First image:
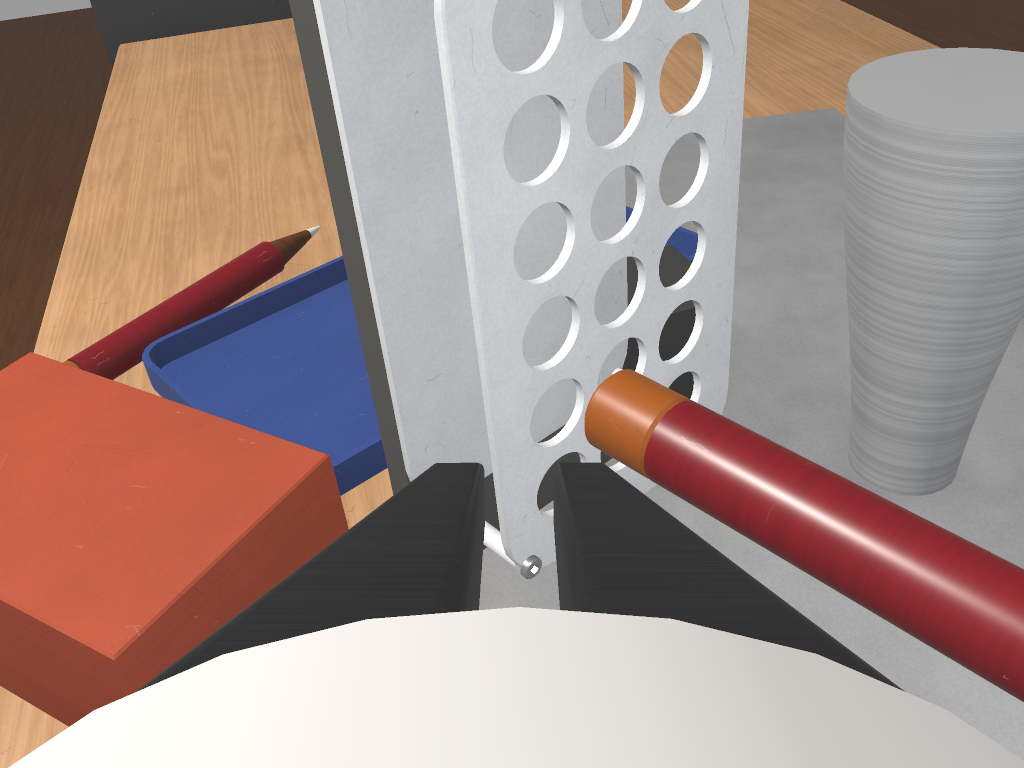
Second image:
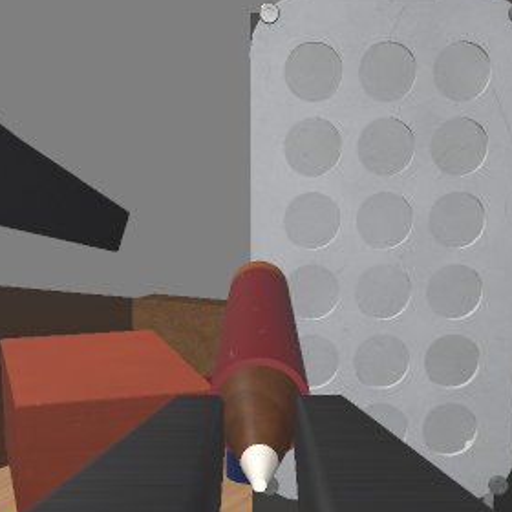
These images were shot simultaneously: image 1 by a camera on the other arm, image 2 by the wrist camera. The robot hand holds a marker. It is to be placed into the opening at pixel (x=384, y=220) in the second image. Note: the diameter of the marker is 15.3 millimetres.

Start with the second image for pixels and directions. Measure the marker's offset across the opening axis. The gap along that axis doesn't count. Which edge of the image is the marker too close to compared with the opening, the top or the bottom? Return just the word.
bottom

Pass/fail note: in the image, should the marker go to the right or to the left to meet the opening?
To the right

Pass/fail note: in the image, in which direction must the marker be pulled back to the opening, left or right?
Right

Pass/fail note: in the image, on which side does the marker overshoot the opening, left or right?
Left
